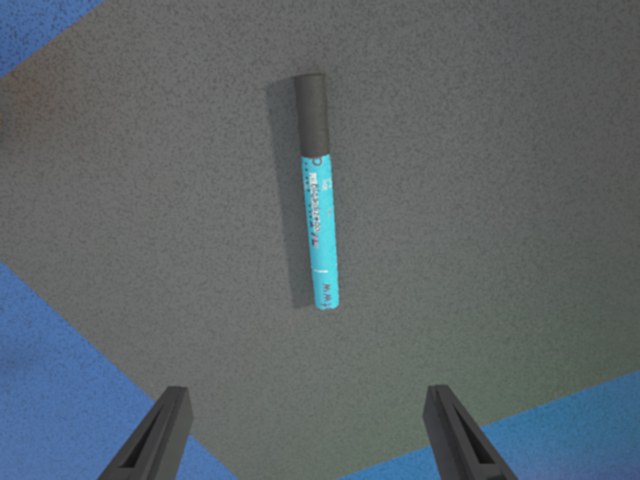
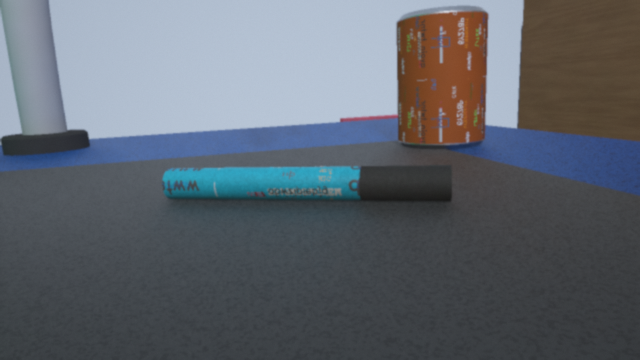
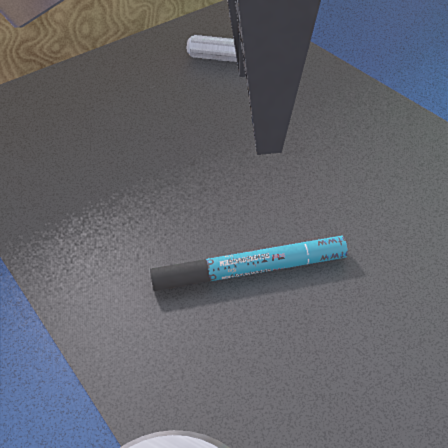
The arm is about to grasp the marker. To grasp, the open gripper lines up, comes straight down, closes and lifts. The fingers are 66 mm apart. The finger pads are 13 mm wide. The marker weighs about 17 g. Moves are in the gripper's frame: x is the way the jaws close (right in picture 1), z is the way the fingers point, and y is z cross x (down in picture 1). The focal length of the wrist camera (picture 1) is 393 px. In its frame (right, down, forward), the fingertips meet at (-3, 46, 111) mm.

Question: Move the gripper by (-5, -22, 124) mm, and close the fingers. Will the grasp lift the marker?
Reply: No
